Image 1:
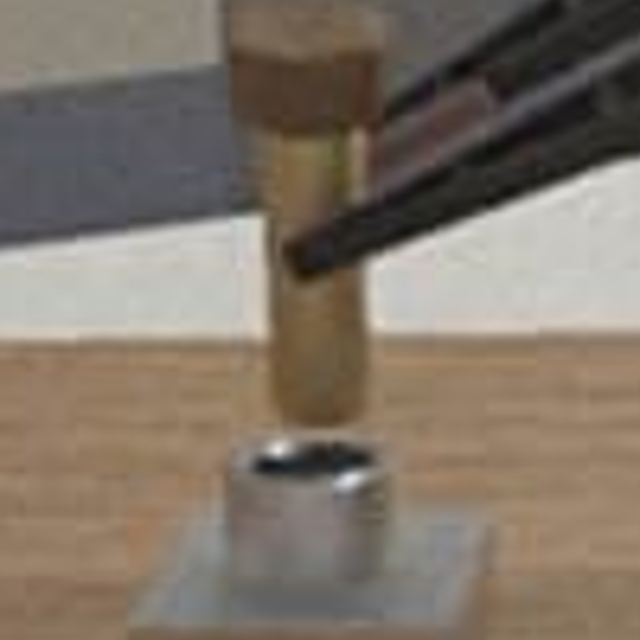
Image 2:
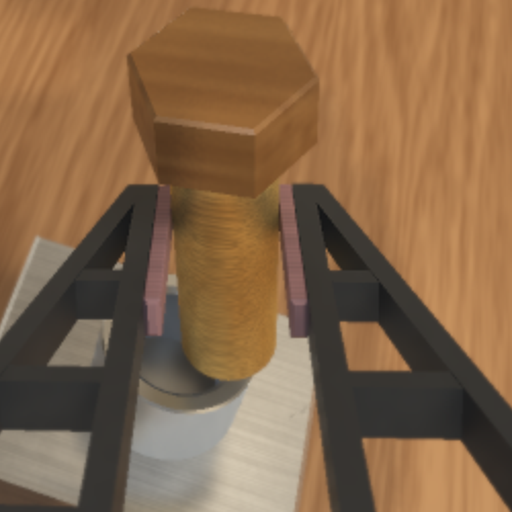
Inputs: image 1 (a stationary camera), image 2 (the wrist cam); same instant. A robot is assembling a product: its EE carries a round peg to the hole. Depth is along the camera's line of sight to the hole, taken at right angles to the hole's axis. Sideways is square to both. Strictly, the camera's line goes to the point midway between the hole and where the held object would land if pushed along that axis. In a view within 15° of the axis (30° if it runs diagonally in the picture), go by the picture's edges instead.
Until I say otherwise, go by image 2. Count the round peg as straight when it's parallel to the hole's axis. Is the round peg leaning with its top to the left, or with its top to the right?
Top to the left

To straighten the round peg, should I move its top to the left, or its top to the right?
Top to the right

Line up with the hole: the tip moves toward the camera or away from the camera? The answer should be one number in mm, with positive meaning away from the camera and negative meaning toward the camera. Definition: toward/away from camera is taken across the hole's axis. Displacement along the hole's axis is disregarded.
+0.5
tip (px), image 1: (321, 406)
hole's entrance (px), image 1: (309, 459)
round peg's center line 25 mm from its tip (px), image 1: (315, 245)
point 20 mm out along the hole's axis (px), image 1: (302, 320)
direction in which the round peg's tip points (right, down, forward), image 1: [0.04, 0.86, 0.50]
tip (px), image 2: (228, 337)
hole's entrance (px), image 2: (179, 339)
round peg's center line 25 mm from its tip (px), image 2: (225, 233)
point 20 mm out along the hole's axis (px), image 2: (205, 263)
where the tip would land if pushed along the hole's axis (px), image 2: (220, 358)
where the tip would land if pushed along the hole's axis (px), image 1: (323, 446)
